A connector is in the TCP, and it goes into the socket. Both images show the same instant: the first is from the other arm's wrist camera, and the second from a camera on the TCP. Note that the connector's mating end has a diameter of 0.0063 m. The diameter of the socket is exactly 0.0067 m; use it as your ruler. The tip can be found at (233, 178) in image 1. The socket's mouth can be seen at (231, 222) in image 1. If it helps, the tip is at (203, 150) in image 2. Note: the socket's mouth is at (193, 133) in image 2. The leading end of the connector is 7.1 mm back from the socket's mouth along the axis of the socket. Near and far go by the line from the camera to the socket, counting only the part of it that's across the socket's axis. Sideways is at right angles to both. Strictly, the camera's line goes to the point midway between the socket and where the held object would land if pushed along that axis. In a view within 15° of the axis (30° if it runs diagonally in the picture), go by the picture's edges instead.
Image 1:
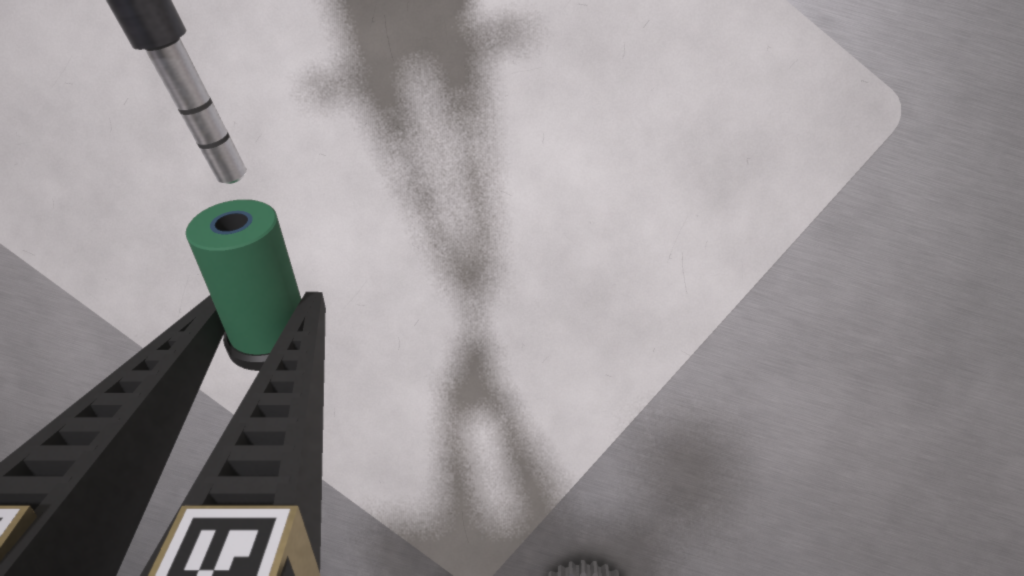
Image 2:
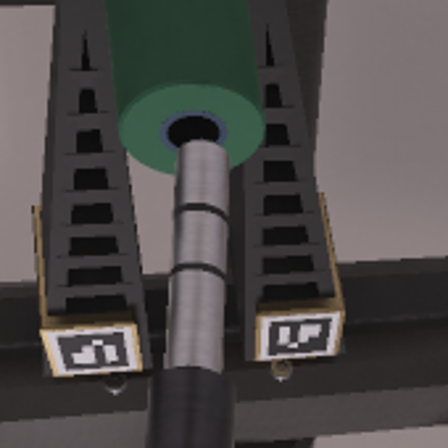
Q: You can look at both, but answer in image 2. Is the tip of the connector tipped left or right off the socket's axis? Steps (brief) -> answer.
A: Tip at (203, 150)
30 mm back along its center line: (192, 385)
If it were straight, that would be at (233, 381)
The difference has a component of 41.5 px left
At about 9.03 px/mm, that's 41.5 / 9.03 = 4.6 mm
Its back end leans asin(4.6 / 30) = 9° that way, so its tip points right
Answer: Right
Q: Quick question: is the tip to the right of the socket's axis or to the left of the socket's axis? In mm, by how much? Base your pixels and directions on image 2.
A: 1.0 mm right
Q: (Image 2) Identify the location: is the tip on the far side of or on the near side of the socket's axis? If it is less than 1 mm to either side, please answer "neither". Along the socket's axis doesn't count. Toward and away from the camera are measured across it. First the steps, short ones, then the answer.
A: Image 2: tip at (203, 150), socket at (193, 133)
Image 1: tip at (233, 178), socket at (231, 222)
Let g be the gap along the axis, d the offset away from image 2's camera, and s the offset to the right in image 2
s ≈ 1.0 mm
In image 2 it looks 2.0 mm out along the axis: 0.79 g + 0.61 d = 2.0
In image 1 it looks 8.8 mm out along the axis: 0.85 g - 0.48 d - 0.22 s = 8.8
Solving: g = 7.2 mm, d = -6.0 mm
Answer: Near side
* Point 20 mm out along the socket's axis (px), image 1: (201, 136)
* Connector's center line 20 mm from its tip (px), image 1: (187, 89)
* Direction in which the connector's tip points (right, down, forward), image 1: [0.15, 0.72, 0.67]
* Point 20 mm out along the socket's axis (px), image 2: (211, 274)
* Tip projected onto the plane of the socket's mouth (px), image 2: (197, 99)
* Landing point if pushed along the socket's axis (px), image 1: (243, 206)
